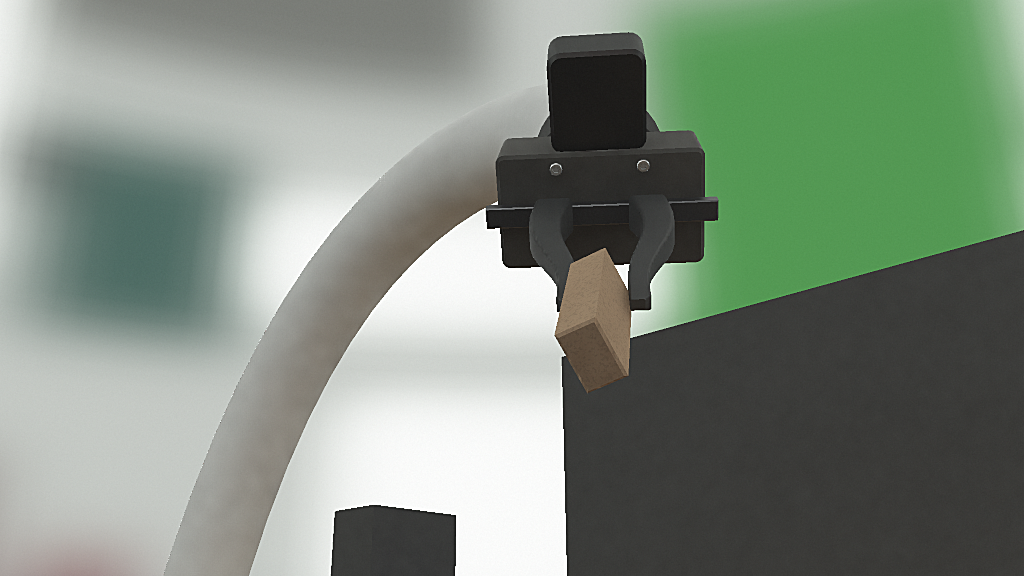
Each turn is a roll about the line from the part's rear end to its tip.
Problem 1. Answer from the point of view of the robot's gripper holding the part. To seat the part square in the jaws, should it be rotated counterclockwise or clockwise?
counterclockwise
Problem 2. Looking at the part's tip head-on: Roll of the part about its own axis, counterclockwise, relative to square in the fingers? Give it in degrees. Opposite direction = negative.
25
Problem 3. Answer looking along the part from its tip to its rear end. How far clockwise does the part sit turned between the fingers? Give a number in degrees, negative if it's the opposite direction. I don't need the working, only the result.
-25
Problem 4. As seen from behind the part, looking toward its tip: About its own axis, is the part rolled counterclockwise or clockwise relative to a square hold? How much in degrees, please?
clockwise, 25 degrees
